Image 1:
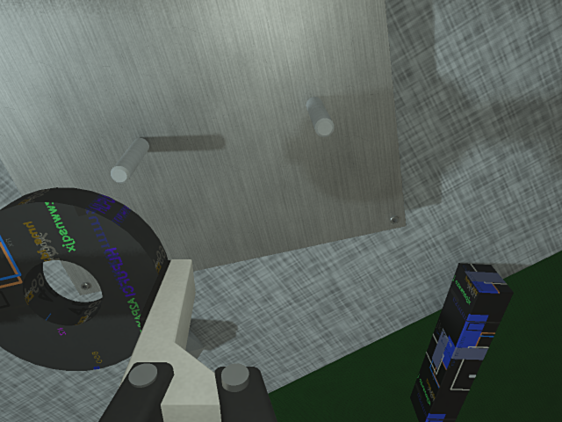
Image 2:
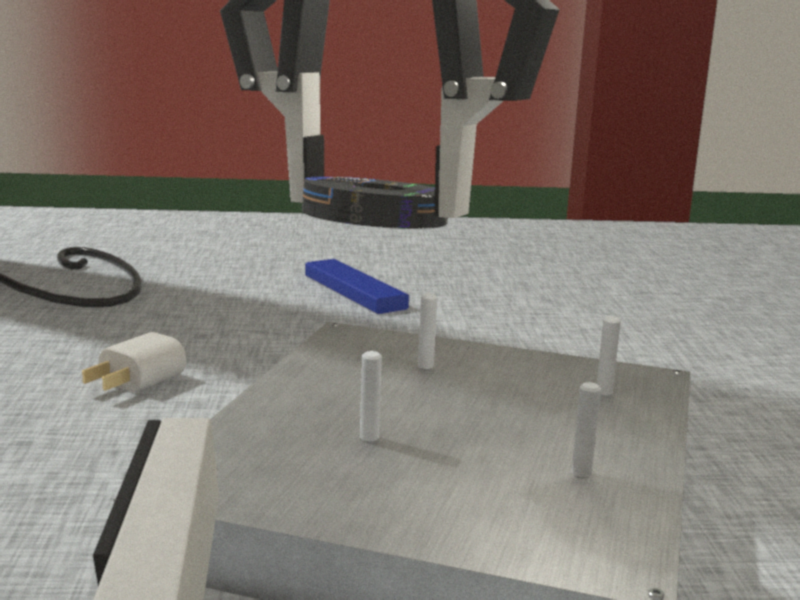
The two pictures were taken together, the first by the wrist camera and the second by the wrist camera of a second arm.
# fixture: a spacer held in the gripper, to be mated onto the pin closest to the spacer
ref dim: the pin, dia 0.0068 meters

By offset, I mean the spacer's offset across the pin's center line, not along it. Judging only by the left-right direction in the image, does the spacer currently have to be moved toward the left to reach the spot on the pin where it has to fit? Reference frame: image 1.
Yes

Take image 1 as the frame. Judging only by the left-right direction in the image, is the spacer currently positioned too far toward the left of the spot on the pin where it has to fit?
No

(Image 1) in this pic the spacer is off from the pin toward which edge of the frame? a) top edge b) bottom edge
b

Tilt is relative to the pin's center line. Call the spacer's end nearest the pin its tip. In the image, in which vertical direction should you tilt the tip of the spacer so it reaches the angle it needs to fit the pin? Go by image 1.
Up

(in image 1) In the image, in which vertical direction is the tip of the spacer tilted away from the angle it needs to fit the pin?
Down

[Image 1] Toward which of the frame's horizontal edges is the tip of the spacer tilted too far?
Toward the bottom edge
